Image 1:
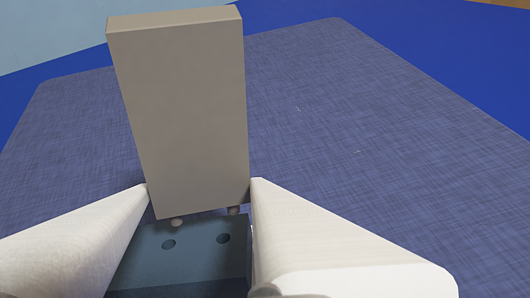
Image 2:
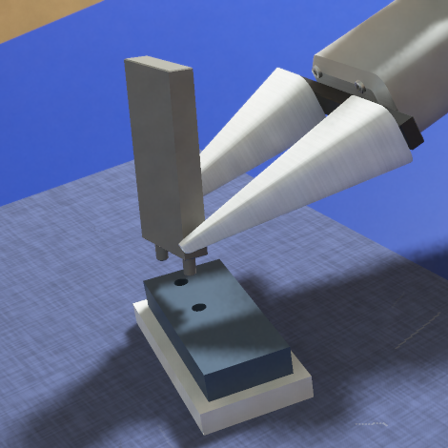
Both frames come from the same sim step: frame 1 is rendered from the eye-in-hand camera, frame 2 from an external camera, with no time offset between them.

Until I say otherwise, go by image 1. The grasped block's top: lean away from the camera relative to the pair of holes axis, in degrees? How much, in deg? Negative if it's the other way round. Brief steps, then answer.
If it were straight, the grasped block would be seen about 49° from end-on
It's seen about 41° from end-on
Its top leans 49 - 41 = 8° towards the camera, so its tip points away from the camera
Answer: -8
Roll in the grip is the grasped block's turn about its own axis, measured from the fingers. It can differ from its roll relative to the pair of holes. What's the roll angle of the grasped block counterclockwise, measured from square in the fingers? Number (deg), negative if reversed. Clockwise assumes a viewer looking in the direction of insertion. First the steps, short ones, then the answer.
Across its tip, its midline runs from (170, 223) to (239, 210)
Square in the fingers, that would run from (170, 219) to (240, 215)
So it's rolled about 10° counterclockwise
Answer: 10
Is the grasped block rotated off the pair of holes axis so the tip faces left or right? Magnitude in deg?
5 degrees left
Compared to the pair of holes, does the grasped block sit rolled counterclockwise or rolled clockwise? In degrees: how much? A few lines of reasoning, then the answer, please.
Across its tip, its midline runs from (170, 223) to (239, 210)
Matched to the pair of holes, that would run from (170, 217) to (240, 216)
So it's rolled about 12° counterclockwise
Answer: 12 degrees counterclockwise
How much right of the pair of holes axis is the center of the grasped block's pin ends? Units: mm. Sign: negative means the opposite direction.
5.8
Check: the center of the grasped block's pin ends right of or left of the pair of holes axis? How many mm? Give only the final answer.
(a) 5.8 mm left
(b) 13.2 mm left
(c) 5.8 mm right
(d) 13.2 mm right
c
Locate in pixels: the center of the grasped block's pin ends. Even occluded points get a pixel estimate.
(205, 217)
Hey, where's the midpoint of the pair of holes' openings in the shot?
(195, 241)
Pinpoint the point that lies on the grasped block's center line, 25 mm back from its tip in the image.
(197, 164)
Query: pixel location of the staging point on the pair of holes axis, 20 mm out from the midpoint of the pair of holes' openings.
(181, 199)
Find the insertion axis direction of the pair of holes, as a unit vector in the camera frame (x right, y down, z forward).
[0.14, 0.82, 0.55]
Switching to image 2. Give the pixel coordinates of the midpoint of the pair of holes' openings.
(189, 294)
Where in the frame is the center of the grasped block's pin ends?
(176, 266)
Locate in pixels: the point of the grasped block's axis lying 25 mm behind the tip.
(170, 199)
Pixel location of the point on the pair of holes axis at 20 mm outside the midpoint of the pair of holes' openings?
(181, 245)
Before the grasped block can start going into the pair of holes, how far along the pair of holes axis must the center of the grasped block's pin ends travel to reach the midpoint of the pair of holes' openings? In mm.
9.4 mm
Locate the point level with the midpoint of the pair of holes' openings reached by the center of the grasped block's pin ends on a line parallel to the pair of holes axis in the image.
(180, 289)
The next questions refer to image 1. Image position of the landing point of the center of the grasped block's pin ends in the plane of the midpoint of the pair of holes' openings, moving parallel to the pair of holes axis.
(211, 236)
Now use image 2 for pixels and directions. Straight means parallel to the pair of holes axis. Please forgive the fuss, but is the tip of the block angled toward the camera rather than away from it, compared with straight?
Yes
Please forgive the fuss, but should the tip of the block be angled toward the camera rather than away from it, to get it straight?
No
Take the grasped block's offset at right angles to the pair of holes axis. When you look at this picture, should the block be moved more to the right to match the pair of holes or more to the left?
right
